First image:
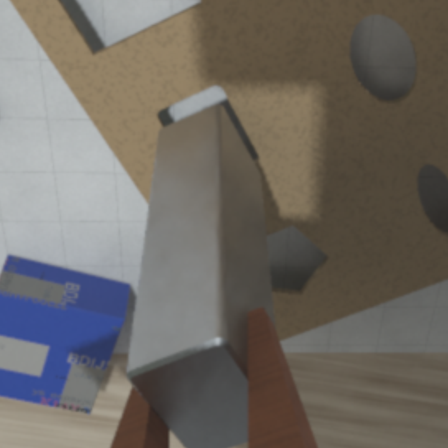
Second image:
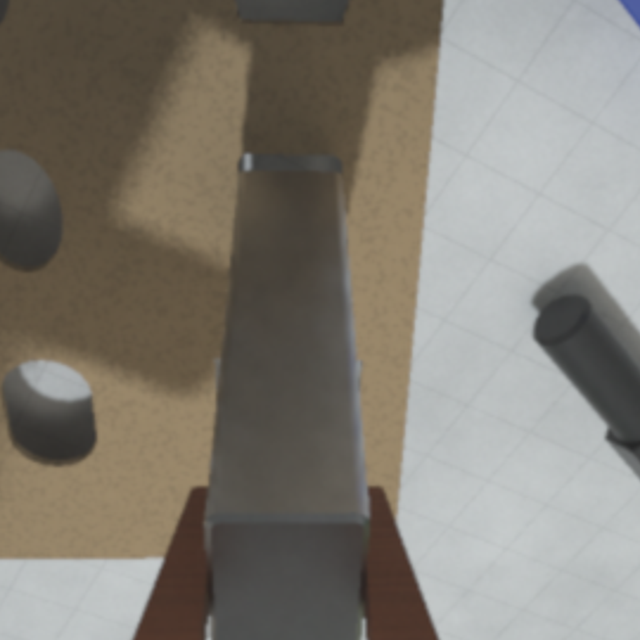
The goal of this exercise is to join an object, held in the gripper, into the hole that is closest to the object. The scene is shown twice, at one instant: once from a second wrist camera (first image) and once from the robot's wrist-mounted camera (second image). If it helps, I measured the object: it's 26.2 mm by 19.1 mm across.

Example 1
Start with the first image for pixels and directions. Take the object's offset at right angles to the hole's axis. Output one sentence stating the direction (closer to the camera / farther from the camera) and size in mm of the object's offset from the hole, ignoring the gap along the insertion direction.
The object is 1.0 mm farther from the camera.

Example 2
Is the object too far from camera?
Yes
